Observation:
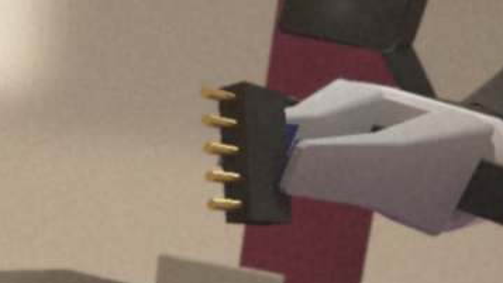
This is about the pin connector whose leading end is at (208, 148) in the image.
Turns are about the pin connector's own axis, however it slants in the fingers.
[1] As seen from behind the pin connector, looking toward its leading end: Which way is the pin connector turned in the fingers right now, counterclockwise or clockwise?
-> Clockwise
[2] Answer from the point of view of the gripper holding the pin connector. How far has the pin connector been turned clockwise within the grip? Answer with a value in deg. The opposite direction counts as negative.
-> 30
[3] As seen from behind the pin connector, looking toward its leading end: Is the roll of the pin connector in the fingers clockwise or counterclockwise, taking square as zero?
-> Clockwise
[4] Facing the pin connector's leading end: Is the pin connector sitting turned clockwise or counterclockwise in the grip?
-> Counterclockwise
